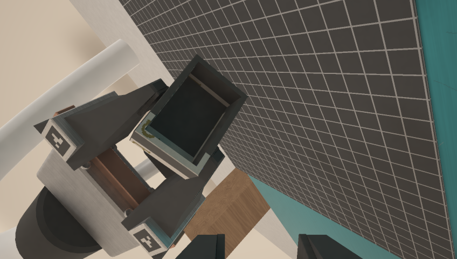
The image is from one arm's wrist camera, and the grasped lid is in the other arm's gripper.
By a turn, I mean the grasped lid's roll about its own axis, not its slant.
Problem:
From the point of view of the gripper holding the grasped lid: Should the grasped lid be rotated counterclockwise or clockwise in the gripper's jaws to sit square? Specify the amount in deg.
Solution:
14° counterclockwise
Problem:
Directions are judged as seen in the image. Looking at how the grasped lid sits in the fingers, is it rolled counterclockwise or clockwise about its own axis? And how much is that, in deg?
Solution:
14° counterclockwise
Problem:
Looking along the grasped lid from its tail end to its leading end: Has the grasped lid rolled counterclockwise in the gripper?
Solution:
no
